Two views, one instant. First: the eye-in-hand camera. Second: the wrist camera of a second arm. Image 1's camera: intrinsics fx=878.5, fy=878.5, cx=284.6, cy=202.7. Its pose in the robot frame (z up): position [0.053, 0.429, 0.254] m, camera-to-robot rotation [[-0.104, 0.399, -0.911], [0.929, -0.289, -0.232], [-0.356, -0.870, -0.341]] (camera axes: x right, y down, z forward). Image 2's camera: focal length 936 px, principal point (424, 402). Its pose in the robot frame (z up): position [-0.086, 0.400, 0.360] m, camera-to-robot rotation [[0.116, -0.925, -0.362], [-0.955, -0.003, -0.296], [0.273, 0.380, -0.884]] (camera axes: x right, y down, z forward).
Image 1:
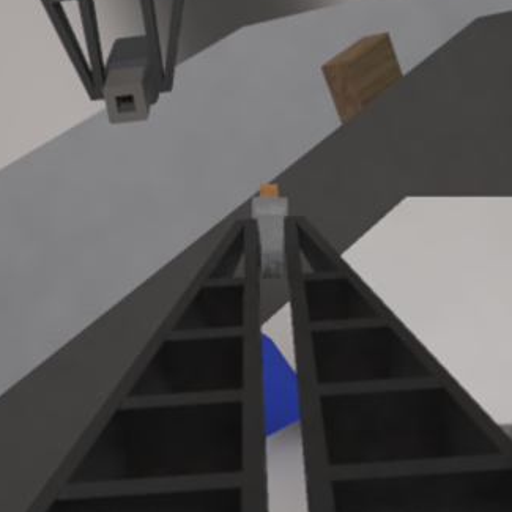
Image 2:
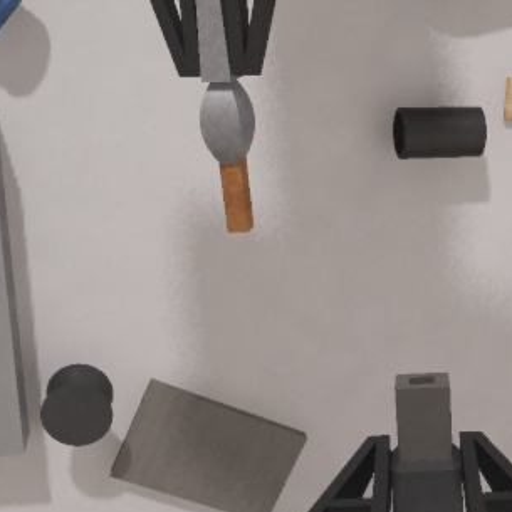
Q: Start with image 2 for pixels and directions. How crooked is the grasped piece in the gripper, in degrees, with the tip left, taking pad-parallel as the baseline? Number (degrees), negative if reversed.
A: 0
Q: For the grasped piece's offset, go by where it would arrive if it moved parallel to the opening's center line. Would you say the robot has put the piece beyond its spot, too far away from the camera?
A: Yes
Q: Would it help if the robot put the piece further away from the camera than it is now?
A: No
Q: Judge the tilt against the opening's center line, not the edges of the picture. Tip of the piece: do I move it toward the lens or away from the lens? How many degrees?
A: Toward the lens, 9°
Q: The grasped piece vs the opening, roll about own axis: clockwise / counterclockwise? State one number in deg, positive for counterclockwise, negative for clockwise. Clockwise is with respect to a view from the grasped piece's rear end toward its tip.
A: -8
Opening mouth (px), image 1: (125, 103)
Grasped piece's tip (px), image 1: (268, 192)
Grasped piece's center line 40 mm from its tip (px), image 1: (271, 260)
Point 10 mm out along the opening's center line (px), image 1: (121, 119)
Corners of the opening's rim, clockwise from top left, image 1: (114, 96), (133, 94), (136, 111), (118, 113)
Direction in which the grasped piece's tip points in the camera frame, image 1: [-0.03, -0.31, 0.95]
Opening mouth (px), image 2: (422, 380)
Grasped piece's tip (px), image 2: (241, 229)
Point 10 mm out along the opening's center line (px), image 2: (419, 323)
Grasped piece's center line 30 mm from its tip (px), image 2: (219, 50)
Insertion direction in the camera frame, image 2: [0.04, 0.95, 0.30]
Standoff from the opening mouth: 25.2 mm
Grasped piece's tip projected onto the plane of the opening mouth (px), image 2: (254, 366)
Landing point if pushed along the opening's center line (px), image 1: (263, 146)
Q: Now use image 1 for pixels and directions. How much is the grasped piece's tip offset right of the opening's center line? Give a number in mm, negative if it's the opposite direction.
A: 33.5
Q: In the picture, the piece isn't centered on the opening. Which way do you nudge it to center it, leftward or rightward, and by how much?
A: Leftward, 33.5 mm
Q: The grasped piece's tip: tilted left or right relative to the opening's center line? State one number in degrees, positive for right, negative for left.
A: 3
